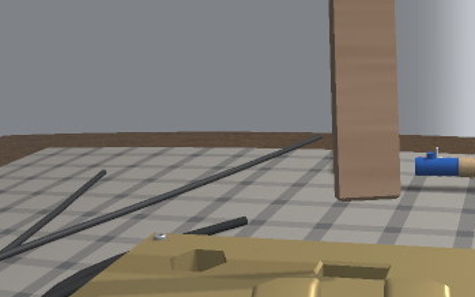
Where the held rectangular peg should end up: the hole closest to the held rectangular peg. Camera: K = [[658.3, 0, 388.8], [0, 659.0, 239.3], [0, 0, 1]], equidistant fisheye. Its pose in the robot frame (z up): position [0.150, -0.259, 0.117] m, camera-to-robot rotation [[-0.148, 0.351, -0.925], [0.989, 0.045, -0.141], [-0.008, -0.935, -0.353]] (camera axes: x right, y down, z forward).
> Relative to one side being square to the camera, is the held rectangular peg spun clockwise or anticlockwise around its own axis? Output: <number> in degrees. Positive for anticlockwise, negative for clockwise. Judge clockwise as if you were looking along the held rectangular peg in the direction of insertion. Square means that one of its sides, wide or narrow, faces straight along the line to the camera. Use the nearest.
13

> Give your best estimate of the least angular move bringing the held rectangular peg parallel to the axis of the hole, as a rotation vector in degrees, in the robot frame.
[-3, 13, 0]

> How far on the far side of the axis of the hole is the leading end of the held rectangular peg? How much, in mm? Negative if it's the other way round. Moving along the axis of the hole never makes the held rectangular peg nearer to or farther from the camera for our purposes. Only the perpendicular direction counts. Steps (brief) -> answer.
Tip at (367, 199), hole at (351, 269)
Gap along the axis ≈ 21.6 mm
Pushed straight in, it lands at (369, 267)
Its miss has a component of 1.7 px further from the camera
Scale that way ≈ 1.3 px/mm
Offset = 1.7 / 1.3 = 1.3 mm
Answer: 1.3

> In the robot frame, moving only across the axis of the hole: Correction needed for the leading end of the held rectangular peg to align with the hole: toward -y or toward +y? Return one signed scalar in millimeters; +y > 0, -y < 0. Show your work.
Move to the right ≈ -5.3 mm, along [-0.20, 0.98, 0.00]
Move further from the camera ≈ -1.3 mm, along [-0.98, -0.20, 0.00]
y: -5.3 × 0.98 + -1.3 × -0.2 = -4.9 mm
Answer: -4.9

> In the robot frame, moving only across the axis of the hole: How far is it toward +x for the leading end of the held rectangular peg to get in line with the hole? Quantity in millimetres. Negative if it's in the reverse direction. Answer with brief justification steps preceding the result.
Move to the right ≈ -5.3 mm, along [-0.20, 0.98, 0.00]
Move further from the camera ≈ -1.3 mm, along [-0.98, -0.20, 0.00]
x: -5.3 × -0.2 + -1.3 × -0.98 = 2.3 mm
Answer: 2.3

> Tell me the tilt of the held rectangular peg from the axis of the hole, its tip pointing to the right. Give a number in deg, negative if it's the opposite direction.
1

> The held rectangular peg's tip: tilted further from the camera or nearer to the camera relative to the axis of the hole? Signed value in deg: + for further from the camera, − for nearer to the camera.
-14

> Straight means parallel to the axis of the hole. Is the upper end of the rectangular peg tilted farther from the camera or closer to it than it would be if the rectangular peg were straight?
farther

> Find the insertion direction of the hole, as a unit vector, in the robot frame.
[0.00, 0.00, -1.00]

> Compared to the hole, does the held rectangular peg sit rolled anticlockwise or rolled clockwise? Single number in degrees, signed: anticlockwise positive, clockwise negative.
25
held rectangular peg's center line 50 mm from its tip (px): (362, 30)
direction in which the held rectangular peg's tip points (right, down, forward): [0.03, 0.99, 0.12]
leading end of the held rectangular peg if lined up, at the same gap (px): (349, 201)
